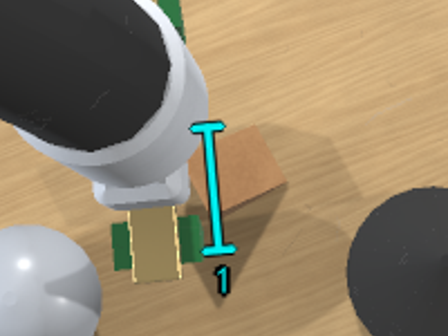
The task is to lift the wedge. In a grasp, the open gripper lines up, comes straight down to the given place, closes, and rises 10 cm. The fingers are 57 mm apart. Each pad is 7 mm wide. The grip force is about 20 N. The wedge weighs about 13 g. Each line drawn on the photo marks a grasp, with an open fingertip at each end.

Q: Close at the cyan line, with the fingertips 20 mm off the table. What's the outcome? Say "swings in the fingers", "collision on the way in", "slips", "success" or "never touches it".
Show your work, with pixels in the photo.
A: Open fingertips: (207, 127) and (218, 250)
Way in: clear.
The fingers overlap it by 12 mm from their tips.
Width at the pads: 35 mm
Once gripped, the pads press on it about 15° from head-on.
Weight: about 13 g
Center of mass: (224, 176), 8 mm horizontally from the middle of where it's gripped
The pads can hold that.
Answer: success
